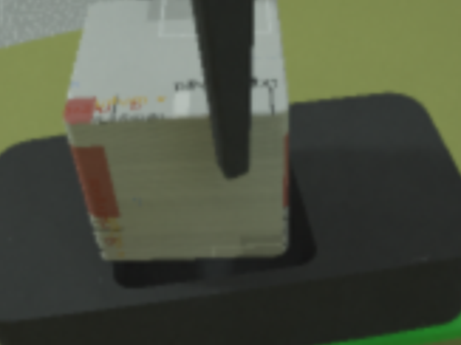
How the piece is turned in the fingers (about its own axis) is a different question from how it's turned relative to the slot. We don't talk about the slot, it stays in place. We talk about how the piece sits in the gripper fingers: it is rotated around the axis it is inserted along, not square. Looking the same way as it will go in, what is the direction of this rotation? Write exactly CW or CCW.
CW

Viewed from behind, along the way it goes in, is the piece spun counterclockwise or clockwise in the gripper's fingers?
clockwise

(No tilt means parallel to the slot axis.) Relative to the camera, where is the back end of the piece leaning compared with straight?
Toward the camera

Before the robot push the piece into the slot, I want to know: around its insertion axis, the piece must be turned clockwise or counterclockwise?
Counterclockwise

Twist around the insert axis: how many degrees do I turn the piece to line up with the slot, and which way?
8°, counterclockwise

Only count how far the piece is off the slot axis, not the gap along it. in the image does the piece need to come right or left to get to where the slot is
right
